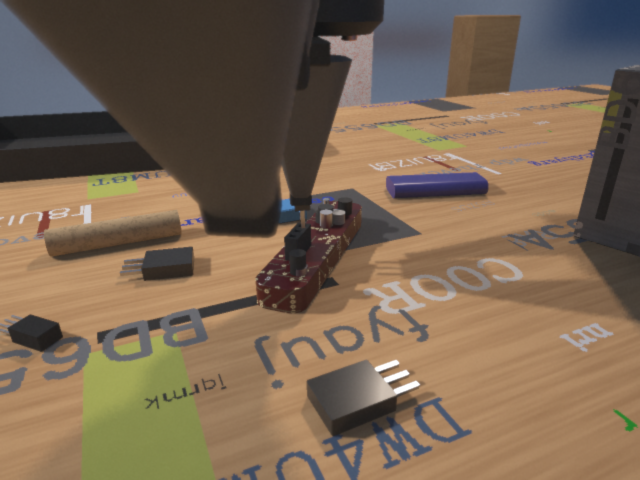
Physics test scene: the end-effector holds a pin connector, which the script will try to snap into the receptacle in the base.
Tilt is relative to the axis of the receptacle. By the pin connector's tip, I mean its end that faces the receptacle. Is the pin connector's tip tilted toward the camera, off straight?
No.

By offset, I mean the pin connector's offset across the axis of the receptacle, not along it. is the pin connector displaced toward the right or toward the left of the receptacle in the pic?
toward the right

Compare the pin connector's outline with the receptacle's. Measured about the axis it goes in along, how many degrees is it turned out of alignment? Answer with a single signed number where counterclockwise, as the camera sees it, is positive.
+26 degrees

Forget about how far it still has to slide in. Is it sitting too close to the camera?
No

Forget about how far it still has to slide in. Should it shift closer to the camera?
Yes

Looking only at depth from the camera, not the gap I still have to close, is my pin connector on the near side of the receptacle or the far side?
It's on the far side.
